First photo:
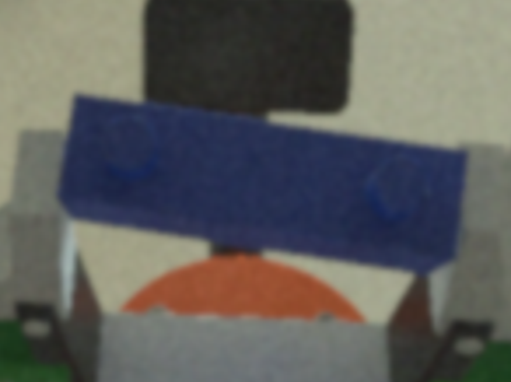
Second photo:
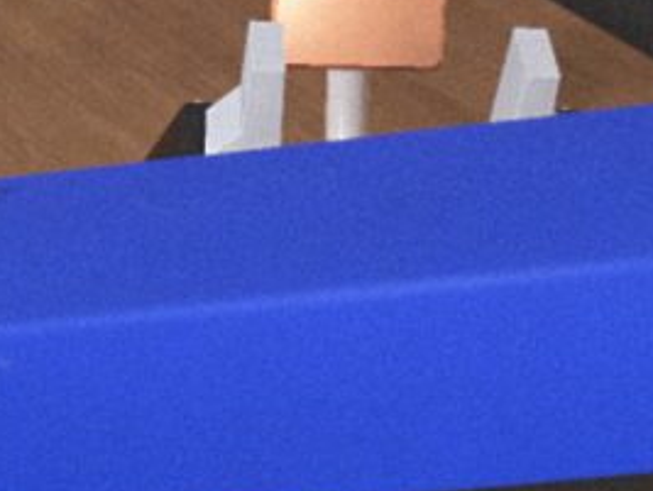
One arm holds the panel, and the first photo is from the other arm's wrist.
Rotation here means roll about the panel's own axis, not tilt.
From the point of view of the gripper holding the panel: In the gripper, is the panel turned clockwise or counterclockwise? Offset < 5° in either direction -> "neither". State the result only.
Counterclockwise
